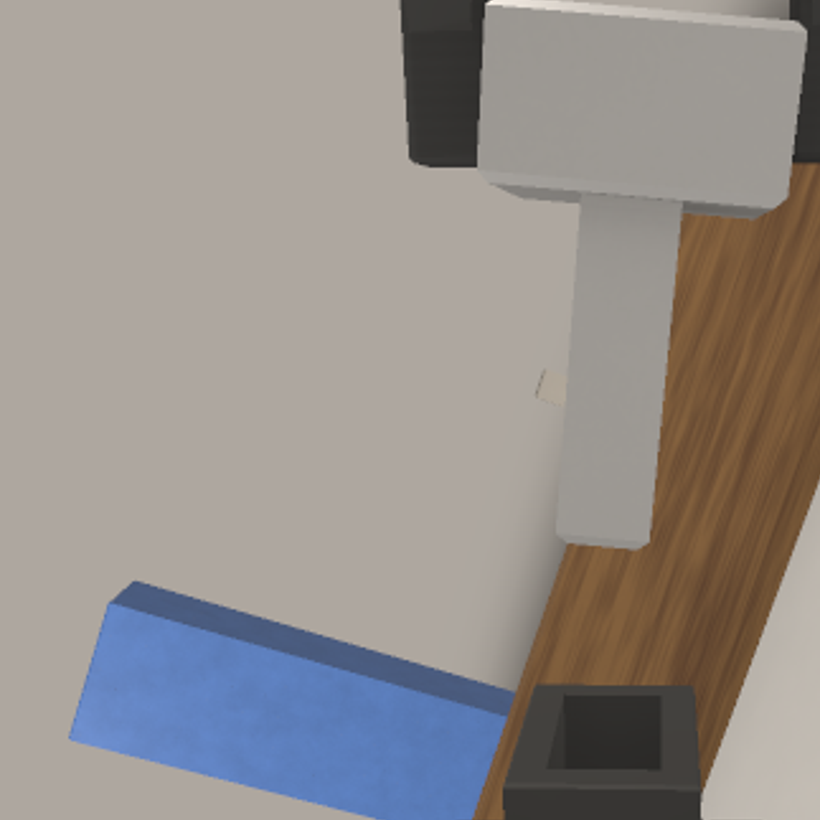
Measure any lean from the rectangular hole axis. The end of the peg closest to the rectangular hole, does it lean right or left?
It leans left.
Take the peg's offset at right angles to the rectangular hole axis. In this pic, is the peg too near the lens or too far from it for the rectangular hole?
Too near
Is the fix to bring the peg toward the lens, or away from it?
Away from the lens, 1.5 mm.
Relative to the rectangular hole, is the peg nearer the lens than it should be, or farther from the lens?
Nearer
